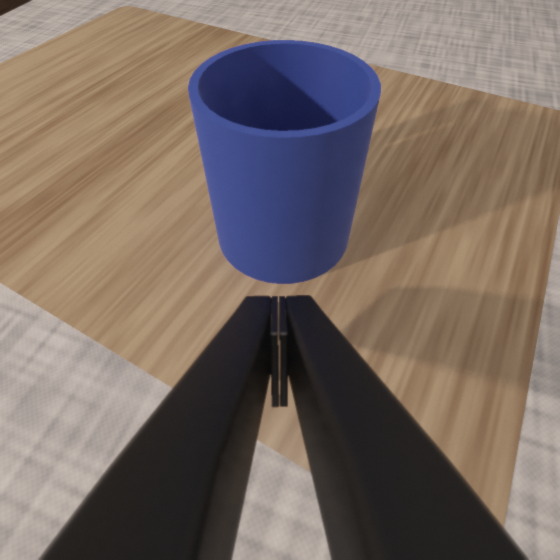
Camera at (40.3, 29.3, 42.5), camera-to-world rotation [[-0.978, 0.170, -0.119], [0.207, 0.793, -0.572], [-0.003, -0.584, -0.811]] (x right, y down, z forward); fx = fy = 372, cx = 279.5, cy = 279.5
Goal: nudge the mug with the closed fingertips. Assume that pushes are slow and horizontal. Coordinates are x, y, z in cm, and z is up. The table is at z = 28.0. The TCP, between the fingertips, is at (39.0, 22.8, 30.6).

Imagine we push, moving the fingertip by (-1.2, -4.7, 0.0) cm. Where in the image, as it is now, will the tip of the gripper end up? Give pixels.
(284, 227)

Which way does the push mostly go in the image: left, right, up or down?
up

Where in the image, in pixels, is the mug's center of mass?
(286, 171)

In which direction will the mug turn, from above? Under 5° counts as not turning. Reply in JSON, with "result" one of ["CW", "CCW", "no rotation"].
{"result": "no rotation"}

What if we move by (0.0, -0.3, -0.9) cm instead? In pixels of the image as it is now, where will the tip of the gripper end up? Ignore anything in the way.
(277, 329)
